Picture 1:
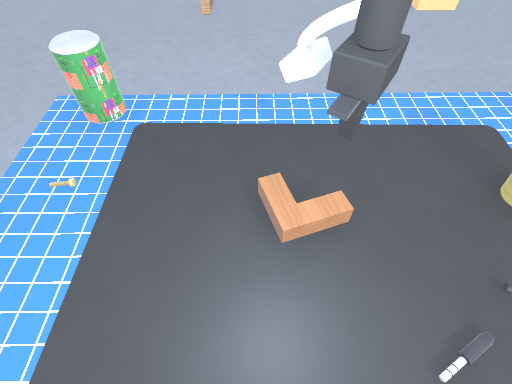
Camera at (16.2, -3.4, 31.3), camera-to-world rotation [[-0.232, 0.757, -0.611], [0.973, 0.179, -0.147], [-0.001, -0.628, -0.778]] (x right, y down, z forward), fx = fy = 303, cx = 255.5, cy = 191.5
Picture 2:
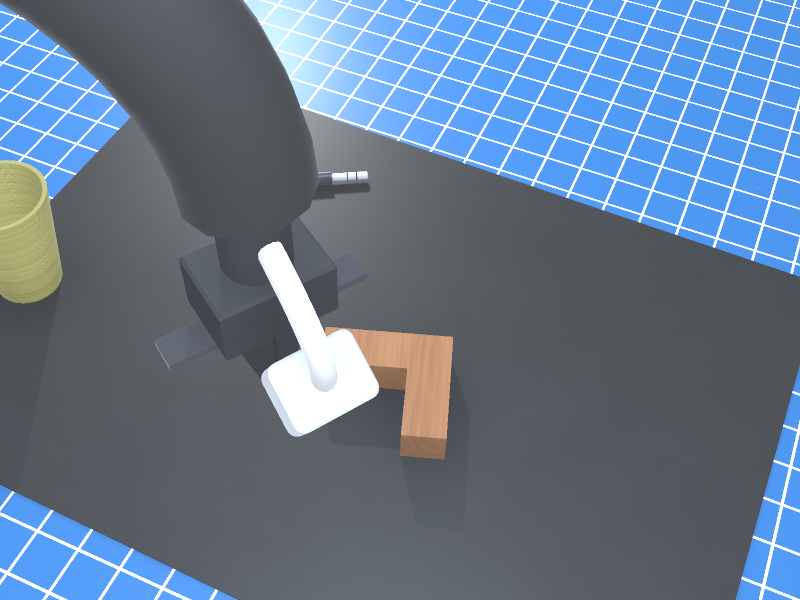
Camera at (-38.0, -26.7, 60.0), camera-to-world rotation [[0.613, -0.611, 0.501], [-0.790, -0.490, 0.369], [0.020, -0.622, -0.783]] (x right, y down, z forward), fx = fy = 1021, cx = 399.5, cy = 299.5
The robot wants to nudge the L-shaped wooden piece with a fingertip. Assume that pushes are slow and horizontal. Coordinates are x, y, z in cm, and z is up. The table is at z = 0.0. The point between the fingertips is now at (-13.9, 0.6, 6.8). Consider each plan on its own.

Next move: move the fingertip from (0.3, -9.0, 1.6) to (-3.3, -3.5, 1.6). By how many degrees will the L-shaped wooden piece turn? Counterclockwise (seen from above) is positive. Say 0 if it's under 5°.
23

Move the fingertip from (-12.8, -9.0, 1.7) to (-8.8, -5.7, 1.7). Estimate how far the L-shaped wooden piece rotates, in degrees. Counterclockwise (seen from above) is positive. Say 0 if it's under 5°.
0

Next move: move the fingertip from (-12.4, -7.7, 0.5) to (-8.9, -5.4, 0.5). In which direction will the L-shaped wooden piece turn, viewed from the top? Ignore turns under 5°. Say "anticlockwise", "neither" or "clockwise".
neither

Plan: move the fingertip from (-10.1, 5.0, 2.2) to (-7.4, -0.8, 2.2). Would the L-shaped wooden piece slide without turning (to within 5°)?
Yes

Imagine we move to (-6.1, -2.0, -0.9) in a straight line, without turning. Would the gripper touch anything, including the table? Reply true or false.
true

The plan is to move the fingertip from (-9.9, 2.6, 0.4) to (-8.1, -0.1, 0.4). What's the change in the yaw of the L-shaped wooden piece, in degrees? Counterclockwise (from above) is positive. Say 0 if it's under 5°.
0

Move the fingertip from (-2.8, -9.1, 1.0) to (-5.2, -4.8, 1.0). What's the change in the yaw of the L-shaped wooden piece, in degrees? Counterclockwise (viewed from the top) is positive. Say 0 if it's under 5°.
0

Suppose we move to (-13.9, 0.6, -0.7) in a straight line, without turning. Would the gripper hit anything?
Yes.

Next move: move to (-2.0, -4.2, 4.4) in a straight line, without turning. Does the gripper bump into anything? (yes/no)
no

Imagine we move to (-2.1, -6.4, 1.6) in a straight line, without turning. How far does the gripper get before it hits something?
About 11.8 cm

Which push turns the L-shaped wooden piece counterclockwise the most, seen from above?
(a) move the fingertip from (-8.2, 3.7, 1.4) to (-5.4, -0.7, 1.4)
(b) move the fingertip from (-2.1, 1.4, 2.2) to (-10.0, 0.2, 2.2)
(b)
